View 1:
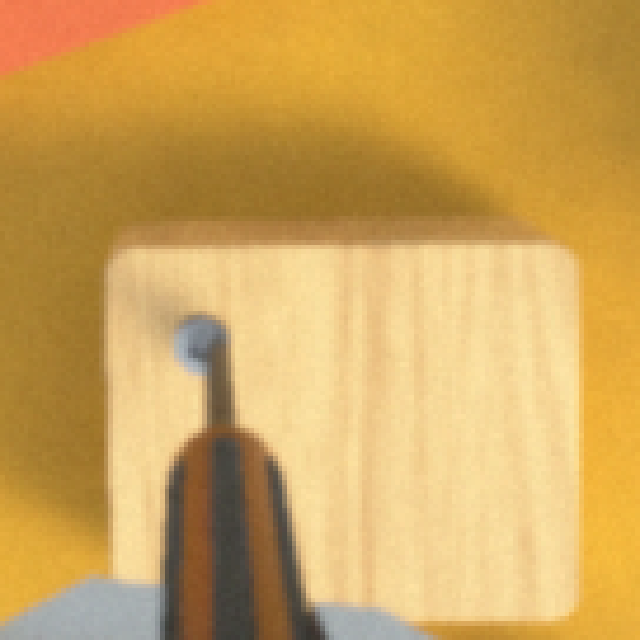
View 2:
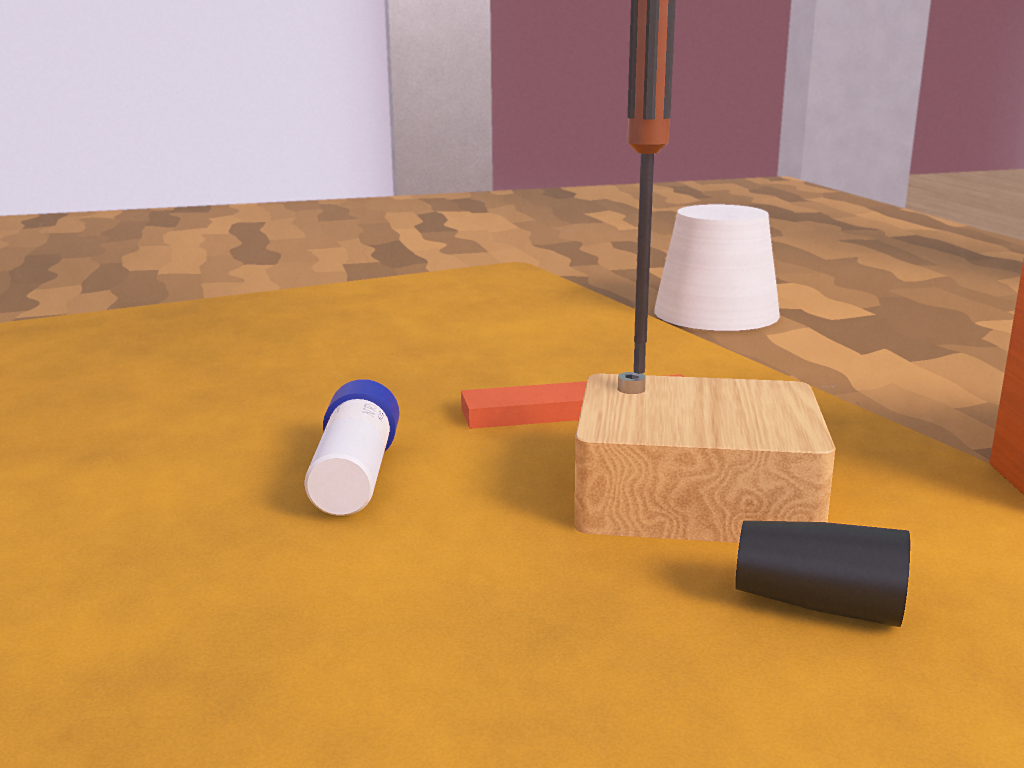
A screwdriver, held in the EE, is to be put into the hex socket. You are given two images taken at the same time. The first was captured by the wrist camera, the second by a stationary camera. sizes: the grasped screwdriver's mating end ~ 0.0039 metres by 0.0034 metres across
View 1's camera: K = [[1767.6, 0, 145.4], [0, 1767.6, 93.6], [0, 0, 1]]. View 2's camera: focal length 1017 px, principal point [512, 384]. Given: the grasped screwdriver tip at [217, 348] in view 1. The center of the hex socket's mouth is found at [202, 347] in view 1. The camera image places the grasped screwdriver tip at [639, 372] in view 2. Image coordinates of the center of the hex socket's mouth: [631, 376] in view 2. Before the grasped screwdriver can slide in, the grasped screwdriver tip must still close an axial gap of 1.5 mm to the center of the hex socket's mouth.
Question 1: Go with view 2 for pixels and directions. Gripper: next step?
Twist the screwdriver 7 degrees counterclockwise, as seen from its back end. Shift the screwdriver 0.23 cm left. Then guide it straight in.
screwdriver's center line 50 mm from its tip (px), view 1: [222, 431]
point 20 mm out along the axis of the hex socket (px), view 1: [202, 376]
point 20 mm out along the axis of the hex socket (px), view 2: [634, 315]
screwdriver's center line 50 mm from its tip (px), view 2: [645, 213]
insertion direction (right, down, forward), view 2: [0.01, 0.94, 0.34]
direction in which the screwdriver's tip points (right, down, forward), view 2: [0.01, 0.94, 0.34]
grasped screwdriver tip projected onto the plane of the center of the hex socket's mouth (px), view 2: [639, 376]
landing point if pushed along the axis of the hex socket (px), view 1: [217, 346]

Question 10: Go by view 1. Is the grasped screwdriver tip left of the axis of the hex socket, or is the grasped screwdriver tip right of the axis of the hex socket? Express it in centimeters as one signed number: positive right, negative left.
0.22

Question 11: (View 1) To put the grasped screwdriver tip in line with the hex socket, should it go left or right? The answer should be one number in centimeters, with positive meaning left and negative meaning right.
0.22

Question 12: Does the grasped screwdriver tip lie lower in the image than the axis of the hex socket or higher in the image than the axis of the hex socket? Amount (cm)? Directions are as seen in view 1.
higher, 0.01 cm
